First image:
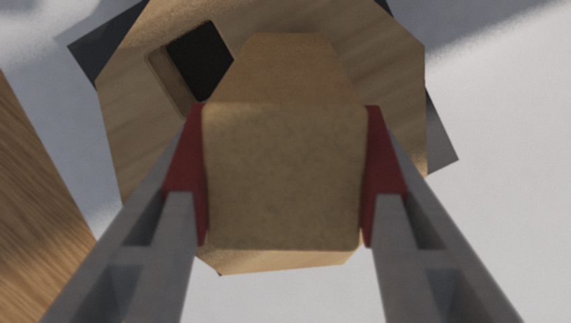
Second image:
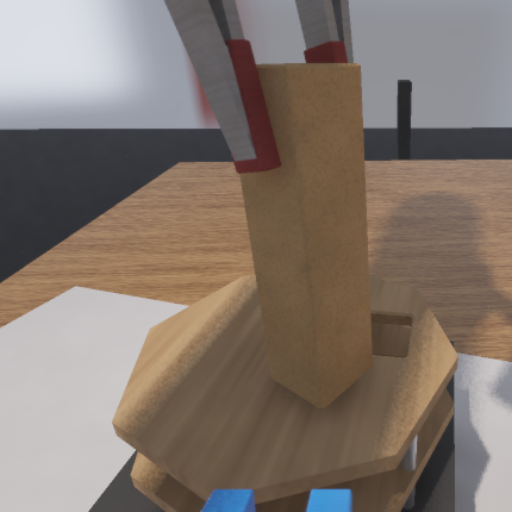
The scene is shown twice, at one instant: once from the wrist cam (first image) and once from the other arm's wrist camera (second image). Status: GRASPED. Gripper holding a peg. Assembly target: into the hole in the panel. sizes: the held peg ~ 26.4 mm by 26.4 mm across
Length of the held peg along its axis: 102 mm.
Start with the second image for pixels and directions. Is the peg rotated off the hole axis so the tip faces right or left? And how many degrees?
right, 1°
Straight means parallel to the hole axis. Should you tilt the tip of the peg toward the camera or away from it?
away
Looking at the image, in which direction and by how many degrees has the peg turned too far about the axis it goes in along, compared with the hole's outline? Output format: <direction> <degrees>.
clockwise 29
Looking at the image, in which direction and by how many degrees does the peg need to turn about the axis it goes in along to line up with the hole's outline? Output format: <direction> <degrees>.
counterclockwise 29
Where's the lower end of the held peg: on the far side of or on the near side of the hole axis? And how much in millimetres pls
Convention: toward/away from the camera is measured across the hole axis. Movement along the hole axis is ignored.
near side, 24.3 mm
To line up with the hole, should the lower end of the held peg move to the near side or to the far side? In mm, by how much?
far side, 24.3 mm
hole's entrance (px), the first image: (196, 70)
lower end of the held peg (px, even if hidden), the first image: (288, 71)
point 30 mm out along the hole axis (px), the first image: (180, 85)
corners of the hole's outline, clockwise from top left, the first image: (144, 55), (209, 17), (248, 86), (184, 121)
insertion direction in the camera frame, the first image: [0.01, -0.32, 0.95]
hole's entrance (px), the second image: (378, 331)
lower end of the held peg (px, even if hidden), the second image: (322, 371)
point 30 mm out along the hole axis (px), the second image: (377, 268)
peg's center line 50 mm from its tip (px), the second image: (310, 243)
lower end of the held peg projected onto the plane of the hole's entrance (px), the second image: (323, 377)
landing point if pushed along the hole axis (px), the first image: (288, 69)
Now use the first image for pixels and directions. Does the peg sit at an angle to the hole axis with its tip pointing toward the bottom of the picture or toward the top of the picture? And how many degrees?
up, 2°
